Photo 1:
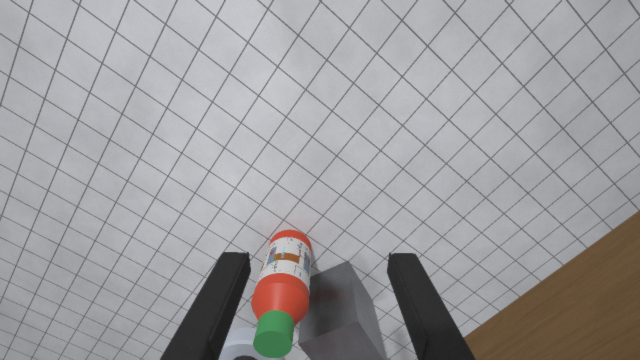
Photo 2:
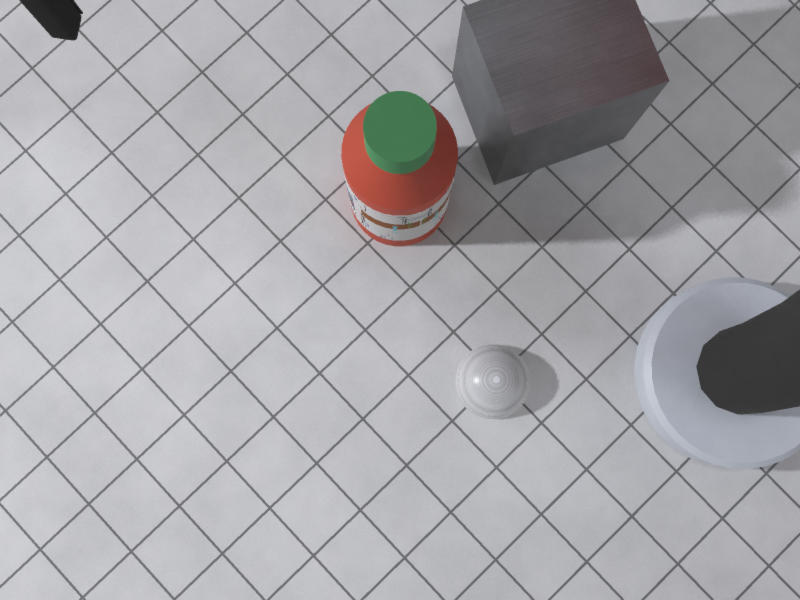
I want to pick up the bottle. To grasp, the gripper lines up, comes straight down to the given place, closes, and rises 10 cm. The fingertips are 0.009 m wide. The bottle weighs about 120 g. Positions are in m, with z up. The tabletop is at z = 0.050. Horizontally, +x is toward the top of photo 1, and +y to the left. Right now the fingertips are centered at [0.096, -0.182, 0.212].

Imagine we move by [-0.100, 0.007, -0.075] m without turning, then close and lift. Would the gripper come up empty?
Yes.

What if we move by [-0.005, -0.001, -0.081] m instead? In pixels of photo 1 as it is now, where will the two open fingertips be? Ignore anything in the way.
[283, 190] and [358, 190]

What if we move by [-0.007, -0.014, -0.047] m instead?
[297, 216] and [389, 217]
